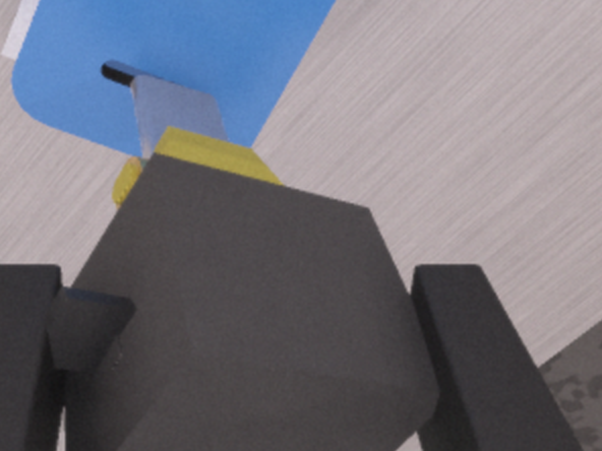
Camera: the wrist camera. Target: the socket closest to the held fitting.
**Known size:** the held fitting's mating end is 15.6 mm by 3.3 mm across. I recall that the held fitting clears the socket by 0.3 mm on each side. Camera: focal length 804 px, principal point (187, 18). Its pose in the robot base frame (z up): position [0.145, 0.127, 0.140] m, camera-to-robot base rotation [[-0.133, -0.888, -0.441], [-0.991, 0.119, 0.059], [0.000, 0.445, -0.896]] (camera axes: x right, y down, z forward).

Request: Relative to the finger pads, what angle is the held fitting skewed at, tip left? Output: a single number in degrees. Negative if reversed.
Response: 9
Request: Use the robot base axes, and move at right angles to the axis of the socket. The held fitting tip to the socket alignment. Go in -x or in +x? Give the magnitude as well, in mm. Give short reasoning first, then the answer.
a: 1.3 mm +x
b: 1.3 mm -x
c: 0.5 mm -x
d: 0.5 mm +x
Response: Move right ≈ -4.5 mm, along [-0.20, -0.98, 0.00]
Move away from the camera ≈ -0.4 mm, along [-0.98, 0.20, 0.00]
x: -4.5 × -0.2 + -0.4 × -0.98 = 1.3 mm
Answer: a
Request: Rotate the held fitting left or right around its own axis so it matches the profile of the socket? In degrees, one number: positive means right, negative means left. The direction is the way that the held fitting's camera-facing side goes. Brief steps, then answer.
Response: Across its tip, its midline runs from (134, 80) to (212, 103)
Matched to the socket, that would run from (133, 81) to (213, 101)
So it's rolled about 3° right
Answer: -3
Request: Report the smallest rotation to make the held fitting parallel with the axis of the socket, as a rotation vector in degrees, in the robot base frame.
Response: [-8, 9, 0]
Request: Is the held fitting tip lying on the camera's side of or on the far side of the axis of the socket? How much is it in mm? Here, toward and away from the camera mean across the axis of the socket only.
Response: 0.4 mm to the far side
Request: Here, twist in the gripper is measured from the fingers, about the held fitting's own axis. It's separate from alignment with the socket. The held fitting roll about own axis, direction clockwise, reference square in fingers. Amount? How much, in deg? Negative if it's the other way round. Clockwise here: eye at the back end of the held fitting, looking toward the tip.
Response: 27
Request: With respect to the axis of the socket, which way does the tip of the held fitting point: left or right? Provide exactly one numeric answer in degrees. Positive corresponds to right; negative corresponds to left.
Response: -10
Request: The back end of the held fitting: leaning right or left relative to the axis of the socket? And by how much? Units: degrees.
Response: 10° right
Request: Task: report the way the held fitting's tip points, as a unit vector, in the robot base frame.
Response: [0.16, 0.14, -0.98]
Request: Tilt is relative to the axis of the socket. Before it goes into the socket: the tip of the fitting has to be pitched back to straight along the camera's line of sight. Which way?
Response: Away from the lens
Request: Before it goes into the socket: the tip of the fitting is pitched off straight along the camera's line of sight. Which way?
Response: Toward the lens
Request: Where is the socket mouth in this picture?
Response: (147, 83)
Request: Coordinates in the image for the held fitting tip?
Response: (174, 91)
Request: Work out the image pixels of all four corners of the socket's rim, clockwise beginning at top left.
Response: (106, 56), (195, 90), (186, 108), (97, 75)
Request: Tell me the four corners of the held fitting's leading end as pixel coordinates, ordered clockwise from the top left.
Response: (138, 72), (216, 96), (208, 109), (129, 87)
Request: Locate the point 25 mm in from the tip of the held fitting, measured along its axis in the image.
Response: (201, 205)
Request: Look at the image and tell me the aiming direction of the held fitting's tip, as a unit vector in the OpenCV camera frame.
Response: [-0.16, -0.56, 0.81]
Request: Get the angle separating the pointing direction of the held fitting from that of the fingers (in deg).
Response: 12
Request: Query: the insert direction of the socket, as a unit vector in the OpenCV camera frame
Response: [0.00, -0.44, 0.90]
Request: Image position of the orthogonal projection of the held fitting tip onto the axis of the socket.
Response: (146, 88)
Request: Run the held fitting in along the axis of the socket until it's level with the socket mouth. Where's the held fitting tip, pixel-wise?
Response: (174, 86)
